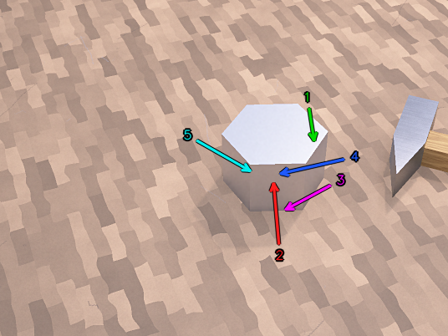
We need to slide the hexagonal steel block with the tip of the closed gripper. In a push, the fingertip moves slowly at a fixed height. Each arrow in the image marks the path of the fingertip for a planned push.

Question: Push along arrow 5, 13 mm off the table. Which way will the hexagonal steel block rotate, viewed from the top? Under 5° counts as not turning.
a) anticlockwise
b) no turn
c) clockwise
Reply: a
